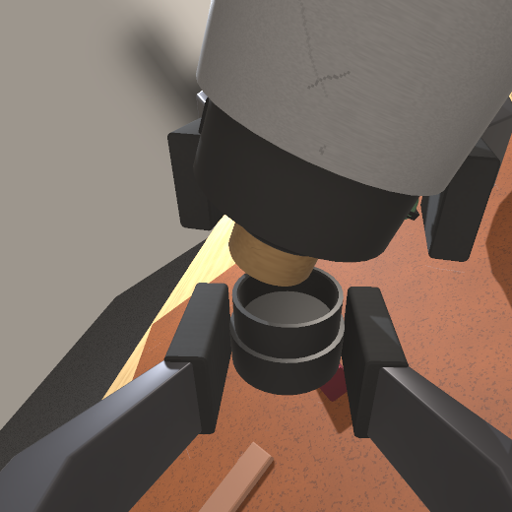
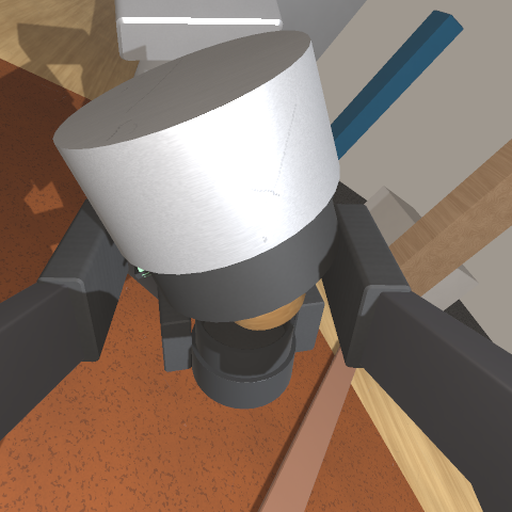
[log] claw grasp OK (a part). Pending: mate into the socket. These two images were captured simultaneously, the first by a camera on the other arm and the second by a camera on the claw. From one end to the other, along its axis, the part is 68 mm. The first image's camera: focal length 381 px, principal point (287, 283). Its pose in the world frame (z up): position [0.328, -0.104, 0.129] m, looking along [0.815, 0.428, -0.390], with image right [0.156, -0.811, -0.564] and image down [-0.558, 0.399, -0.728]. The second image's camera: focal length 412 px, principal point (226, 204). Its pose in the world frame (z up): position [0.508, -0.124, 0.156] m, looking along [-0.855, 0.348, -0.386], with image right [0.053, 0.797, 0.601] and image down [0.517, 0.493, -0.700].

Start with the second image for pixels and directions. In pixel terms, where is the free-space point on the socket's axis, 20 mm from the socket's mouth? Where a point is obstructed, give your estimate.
(247, 262)
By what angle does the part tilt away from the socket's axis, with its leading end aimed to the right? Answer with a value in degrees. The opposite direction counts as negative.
20
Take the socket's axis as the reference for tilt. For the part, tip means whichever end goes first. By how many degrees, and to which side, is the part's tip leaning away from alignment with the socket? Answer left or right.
20 degrees, right
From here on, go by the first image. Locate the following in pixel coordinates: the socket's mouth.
(287, 290)
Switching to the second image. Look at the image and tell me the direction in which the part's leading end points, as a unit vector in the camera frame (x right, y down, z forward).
[0.33, 0.81, 0.49]
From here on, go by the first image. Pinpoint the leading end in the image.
(269, 257)
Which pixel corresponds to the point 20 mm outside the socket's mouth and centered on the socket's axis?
(289, 227)
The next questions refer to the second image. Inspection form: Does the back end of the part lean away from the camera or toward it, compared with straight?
The back end leans 3° toward the camera.
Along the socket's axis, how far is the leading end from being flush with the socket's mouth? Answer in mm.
8.4 mm
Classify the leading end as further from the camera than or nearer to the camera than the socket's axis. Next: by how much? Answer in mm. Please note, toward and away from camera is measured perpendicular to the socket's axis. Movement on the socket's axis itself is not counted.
nearer, 2.1 mm
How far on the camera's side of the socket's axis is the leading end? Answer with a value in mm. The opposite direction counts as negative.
2.1
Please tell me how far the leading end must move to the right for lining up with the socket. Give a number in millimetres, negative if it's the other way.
-6.3
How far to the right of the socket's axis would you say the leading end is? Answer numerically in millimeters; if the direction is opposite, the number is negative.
6.3
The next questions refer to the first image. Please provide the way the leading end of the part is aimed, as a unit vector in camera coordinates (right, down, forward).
[-0.36, 0.73, 0.58]
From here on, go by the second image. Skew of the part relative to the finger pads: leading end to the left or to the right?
right
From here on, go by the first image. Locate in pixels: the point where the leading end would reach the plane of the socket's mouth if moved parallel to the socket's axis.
(269, 282)
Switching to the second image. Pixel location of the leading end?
(266, 298)
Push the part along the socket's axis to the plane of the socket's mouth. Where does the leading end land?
(264, 319)
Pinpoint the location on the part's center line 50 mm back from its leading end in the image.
(207, 154)
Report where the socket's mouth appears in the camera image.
(244, 312)
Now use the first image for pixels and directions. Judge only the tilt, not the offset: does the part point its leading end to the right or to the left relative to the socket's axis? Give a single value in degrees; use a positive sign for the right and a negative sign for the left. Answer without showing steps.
-20
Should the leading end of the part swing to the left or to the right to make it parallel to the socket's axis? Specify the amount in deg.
right, 20°
